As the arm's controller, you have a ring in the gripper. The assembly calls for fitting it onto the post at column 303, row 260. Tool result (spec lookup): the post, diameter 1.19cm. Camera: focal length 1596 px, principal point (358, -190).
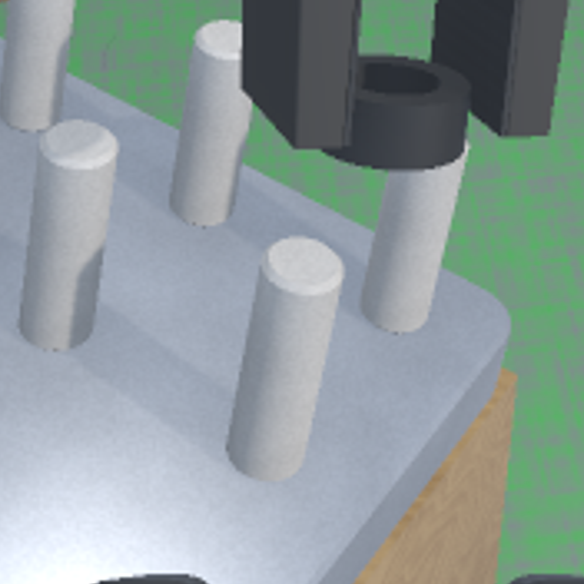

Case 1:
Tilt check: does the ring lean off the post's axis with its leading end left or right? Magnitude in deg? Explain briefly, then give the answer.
Leading end at (386, 142)
10 mm back along its center line: (393, 65)
If it were straight, that would be at (401, 76)
The difference has a component of 9.2 px left
At about 8.07 px/mm, that's 9.2 / 8.07 = 1.1 mm
Its tail end leans asin(1.1 / 10) = 6° that way, so its leading end points right
Final answer: Right, 6°
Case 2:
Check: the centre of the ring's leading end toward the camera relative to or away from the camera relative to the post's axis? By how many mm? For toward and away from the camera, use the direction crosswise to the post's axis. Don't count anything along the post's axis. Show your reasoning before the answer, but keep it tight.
Leading end at (386, 142), post at (303, 260)
Gap along the axis ≈ 31.4 mm
Pushed straight on, it lands at (344, 334)
Its miss has a component of 63.4 px toward the camera
Scale that way ≈ 4.92 px/mm
Offset = 63.4 / 4.92 = 12.9 mm
Final answer: Toward, 12.9 mm
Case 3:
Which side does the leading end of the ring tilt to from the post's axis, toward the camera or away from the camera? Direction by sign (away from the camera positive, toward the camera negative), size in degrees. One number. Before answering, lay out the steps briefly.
If it were straight, the ring would be seen about 55° from end-on
It's seen about 70° from end-on
Its tail end leans 70 - 55 = 15° away from the camera, so its leading end points toward the camera
Final answer: -15
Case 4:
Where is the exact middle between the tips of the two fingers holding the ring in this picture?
(391, 110)
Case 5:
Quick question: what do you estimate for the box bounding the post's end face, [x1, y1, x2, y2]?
[268, 237, 338, 285]
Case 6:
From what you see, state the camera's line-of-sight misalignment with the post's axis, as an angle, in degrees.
51°
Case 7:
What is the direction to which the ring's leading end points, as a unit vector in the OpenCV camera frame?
[-0.08, 0.99, 0.15]
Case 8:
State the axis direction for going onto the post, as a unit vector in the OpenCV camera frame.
[-0.17, 0.90, 0.40]
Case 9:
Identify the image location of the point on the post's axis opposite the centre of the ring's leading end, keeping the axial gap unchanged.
(341, 74)
